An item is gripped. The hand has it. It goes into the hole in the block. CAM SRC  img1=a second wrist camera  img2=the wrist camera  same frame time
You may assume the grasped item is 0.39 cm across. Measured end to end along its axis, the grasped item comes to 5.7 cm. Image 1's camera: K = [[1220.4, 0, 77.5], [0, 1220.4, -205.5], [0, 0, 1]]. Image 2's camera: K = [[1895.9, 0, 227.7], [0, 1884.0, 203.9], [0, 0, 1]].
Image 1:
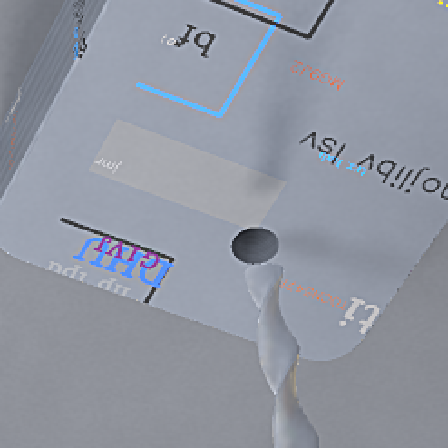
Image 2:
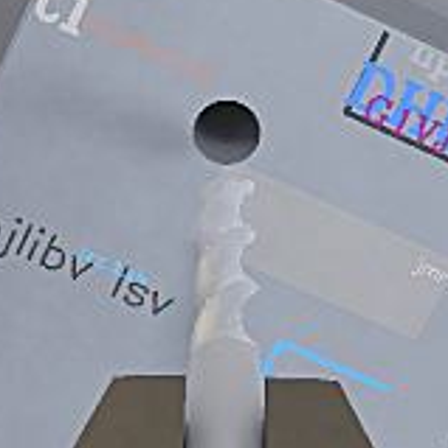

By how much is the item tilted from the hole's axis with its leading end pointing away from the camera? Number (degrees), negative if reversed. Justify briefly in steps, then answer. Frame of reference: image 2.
If it were straight, the item would be seen about 18° from end-on
It's seen about 18° from end-on
Its rear end leans 18 - 18 = 0°
So: 0
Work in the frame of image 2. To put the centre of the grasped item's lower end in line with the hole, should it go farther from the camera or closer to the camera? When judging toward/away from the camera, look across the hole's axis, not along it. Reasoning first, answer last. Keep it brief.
Image 2: leading end at (227, 190), hole at (226, 132)
Image 1: leading end at (263, 270), hole at (255, 246)
Let g be the gap along the axis, d the offset away from image 2's camera, and s the offset to the right in image 2
s ≈ 0.1 mm
In image 2 it looks 4.1 mm out along the axis: 0.28 g + 0.96 d = 4.1
In image 1 it looks 2.4 mm out along the axis: 0.68 g - 0.72 d - 0.14 s = 2.4
Solving: g = 6.2 mm, d = 2.5 mm
So: closer
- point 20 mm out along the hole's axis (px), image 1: (285, 407)
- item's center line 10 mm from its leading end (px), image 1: (279, 351)
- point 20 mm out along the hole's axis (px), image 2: (225, 222)
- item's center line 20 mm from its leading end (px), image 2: (226, 292)
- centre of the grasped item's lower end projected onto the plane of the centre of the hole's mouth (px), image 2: (227, 164)
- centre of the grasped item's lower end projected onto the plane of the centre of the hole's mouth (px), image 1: (255, 227)
